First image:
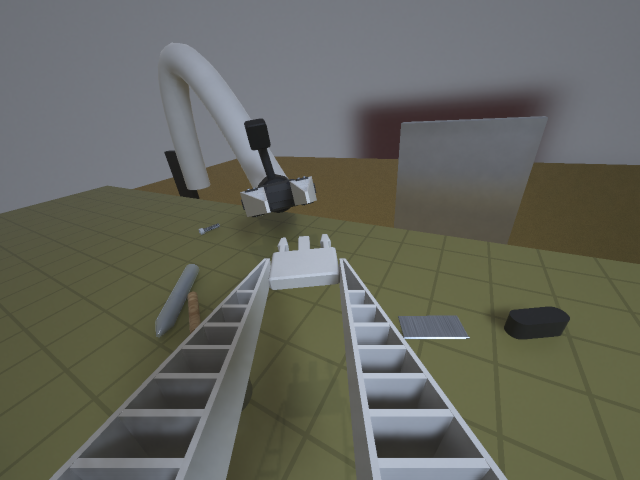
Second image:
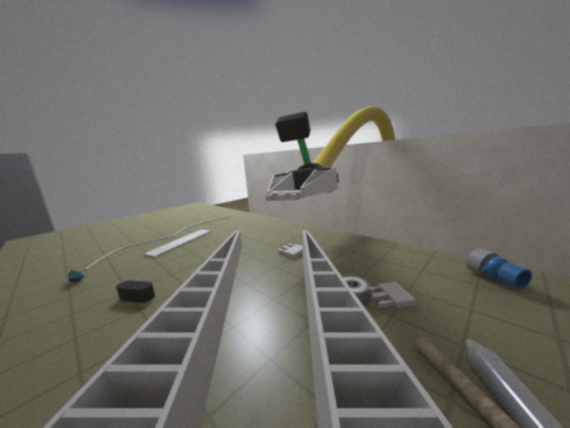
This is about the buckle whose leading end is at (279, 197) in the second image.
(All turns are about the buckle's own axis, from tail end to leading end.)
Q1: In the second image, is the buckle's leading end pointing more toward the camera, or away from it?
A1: toward
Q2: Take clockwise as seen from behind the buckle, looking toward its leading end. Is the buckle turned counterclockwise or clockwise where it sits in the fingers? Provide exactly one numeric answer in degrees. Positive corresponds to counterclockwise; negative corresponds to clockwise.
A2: 4.2
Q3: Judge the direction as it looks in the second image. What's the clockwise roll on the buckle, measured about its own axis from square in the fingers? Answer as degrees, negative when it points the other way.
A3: 4.2
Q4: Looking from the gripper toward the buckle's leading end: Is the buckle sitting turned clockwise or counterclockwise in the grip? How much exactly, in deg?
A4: 4.2 deg counterclockwise
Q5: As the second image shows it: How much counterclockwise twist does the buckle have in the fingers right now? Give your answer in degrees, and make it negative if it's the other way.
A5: -4.2
